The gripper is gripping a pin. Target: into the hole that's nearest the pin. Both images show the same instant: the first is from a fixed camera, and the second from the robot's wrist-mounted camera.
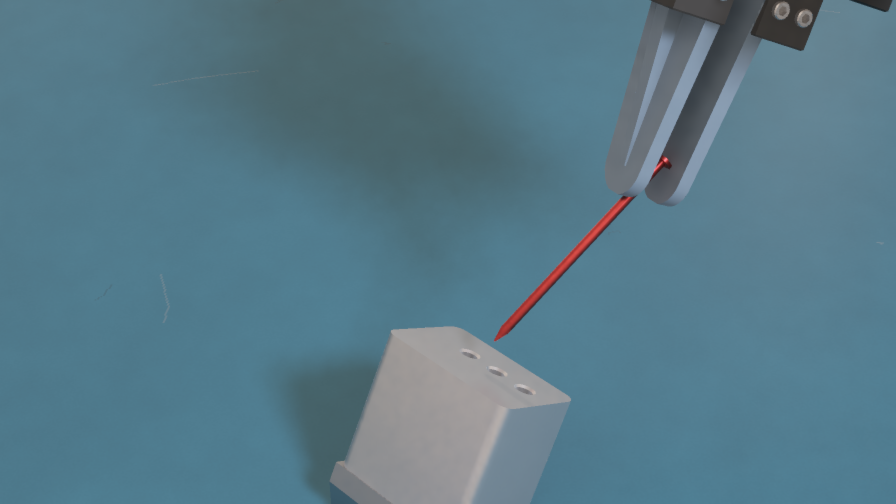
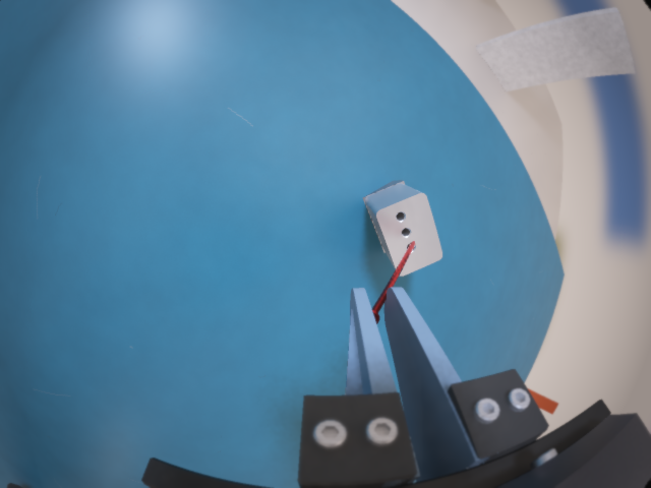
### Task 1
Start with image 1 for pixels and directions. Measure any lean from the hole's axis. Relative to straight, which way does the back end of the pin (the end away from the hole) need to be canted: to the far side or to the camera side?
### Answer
Camera side
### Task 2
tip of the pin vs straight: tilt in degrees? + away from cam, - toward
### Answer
-21.8°
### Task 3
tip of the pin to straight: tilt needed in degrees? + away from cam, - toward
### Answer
+21.8°
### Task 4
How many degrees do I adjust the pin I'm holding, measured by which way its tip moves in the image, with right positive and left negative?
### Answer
22.1°
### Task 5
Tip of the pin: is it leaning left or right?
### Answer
Left.
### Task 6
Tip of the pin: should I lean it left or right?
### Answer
Right.
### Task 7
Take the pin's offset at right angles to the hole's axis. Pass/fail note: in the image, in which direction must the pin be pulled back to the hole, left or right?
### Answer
Right
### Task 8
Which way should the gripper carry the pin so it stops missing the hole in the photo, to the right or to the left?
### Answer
It should carry it to the right.
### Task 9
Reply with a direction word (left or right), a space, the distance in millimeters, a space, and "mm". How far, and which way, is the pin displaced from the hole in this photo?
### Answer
left 4 mm
